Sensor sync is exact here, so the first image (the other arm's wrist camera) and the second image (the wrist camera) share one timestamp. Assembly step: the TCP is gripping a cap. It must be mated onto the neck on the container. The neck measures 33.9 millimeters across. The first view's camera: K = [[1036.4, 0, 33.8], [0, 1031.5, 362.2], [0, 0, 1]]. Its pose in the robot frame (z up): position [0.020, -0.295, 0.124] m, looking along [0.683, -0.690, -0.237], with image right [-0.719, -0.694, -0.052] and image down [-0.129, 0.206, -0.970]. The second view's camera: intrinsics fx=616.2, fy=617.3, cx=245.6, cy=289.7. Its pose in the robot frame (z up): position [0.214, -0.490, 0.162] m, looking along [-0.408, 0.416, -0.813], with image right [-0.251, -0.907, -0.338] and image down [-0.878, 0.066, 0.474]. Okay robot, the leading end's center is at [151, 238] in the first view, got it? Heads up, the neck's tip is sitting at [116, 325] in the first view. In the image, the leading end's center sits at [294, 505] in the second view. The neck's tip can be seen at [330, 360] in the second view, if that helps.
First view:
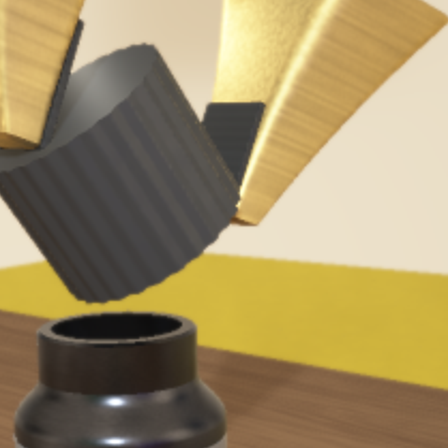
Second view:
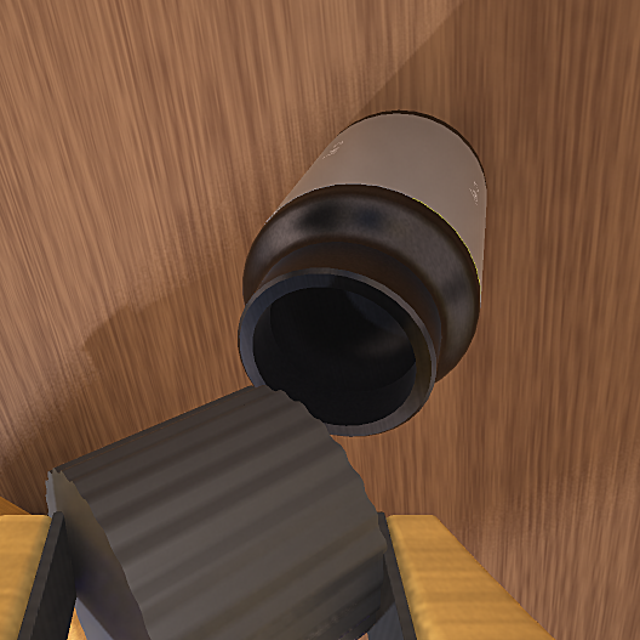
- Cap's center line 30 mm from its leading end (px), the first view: [69, 113]
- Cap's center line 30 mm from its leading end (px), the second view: [112, 609]
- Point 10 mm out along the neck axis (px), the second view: [316, 397]
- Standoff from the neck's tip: 20 mm
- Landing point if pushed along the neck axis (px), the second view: [324, 421]
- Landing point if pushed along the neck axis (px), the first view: [154, 336]
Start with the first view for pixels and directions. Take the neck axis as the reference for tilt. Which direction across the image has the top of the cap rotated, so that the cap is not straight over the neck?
Left
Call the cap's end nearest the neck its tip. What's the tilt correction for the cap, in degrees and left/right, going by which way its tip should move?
29° left
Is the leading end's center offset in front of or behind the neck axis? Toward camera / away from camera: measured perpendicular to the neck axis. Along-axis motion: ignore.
In front
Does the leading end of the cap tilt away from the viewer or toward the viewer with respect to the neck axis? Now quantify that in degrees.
Away, 20°
